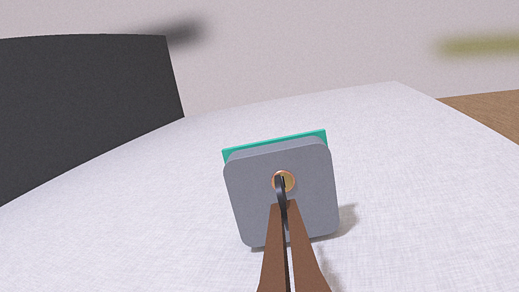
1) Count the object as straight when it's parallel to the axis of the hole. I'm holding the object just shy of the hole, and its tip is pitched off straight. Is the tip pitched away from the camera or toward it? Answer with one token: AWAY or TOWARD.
AWAY
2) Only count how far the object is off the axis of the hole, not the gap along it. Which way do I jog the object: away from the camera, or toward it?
away
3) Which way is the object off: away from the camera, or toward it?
toward
